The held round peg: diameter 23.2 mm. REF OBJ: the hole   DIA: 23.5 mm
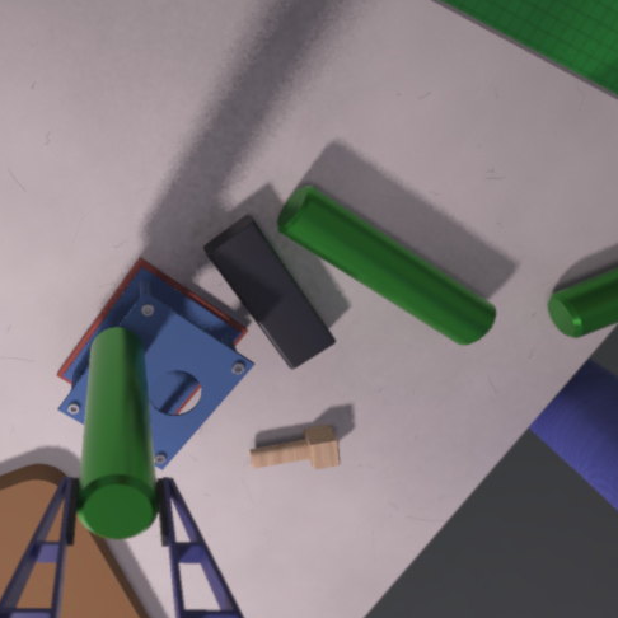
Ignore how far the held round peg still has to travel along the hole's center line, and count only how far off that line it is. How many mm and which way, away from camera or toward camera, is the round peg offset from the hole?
24.5 mm toward the camera.
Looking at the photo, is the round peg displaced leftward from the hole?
Yes
